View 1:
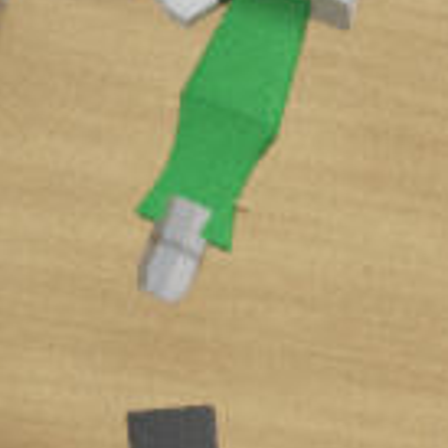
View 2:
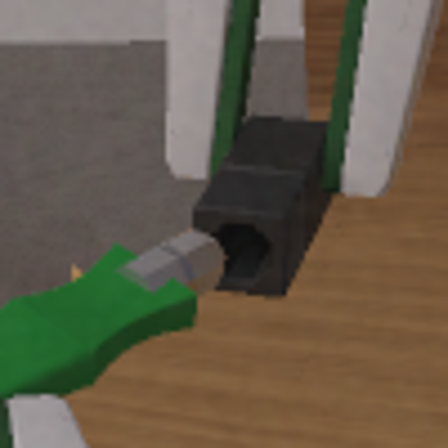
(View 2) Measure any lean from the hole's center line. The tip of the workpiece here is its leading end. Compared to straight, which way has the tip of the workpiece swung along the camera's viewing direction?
Toward the camera
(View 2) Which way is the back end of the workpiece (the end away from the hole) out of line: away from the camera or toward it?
Away from the camera
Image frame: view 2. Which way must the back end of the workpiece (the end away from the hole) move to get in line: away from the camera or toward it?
Toward it
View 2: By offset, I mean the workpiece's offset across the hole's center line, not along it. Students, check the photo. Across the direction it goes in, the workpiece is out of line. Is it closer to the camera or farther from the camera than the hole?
Closer
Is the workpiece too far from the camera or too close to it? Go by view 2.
Too close to the camera, by 6.4 mm.
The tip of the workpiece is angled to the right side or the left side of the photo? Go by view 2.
It is angled to the right side.
